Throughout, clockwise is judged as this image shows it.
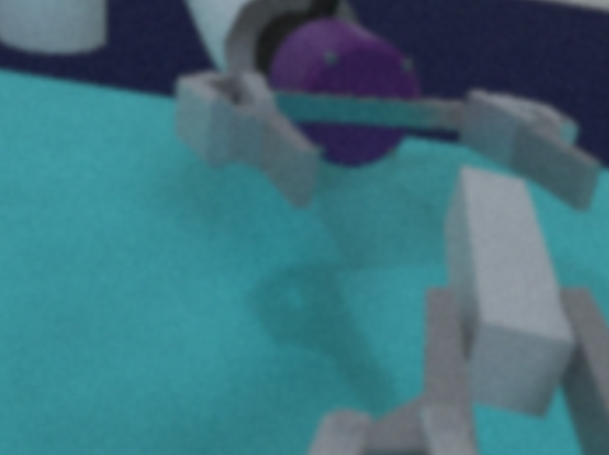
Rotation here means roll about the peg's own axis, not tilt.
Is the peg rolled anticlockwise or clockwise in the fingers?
Clockwise

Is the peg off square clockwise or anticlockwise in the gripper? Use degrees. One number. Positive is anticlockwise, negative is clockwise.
-13
